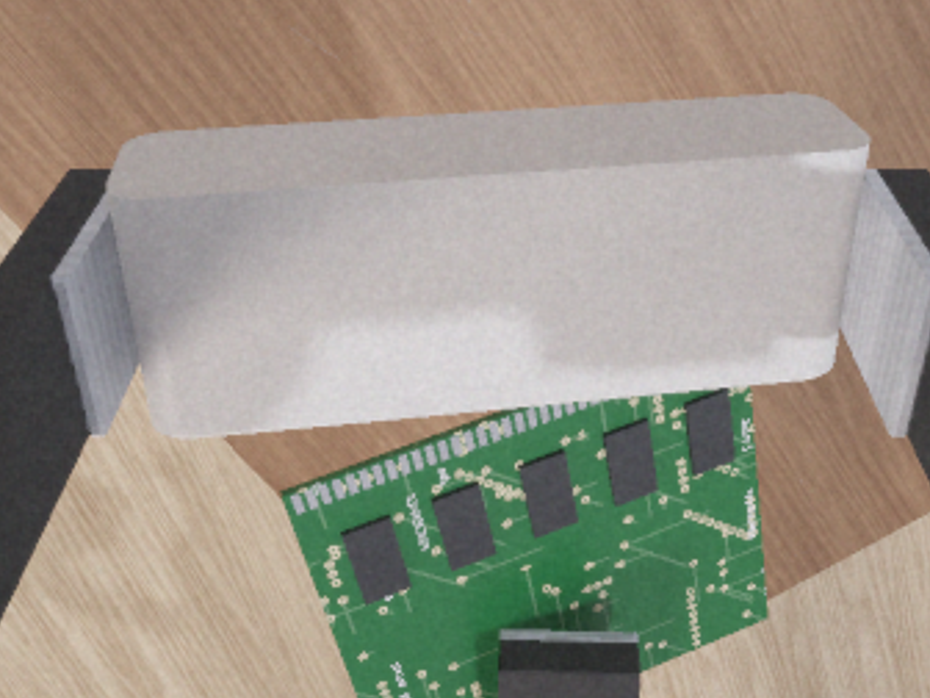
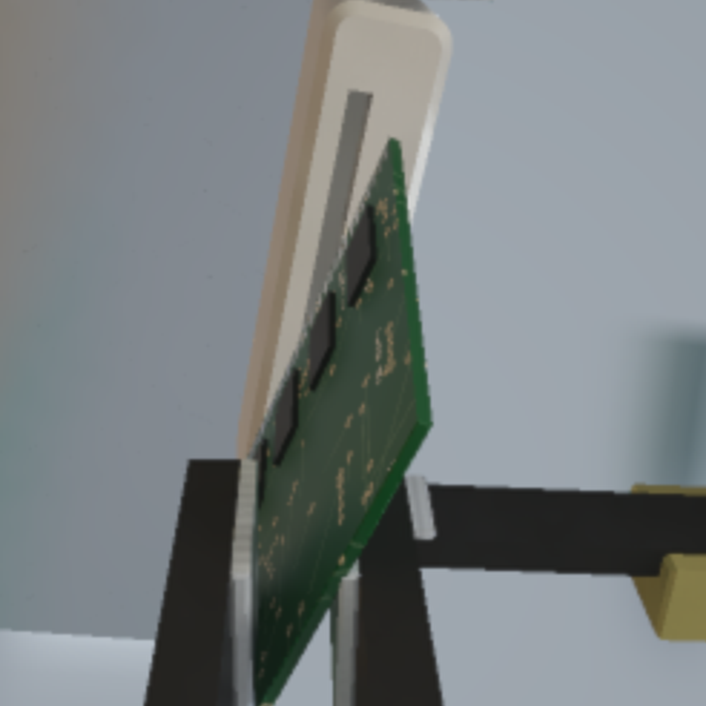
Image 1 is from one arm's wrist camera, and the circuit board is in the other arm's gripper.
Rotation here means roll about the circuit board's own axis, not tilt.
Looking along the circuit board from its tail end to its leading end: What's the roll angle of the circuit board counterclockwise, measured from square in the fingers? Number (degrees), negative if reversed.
-20.4
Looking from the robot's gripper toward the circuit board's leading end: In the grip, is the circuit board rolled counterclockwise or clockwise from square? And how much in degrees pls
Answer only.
Clockwise, 20.4°
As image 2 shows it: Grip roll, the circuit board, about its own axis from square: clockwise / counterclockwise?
Clockwise
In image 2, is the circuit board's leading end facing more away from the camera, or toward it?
Away
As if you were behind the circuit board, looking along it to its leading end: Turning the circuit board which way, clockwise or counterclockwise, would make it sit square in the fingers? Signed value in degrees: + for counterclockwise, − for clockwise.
20.4
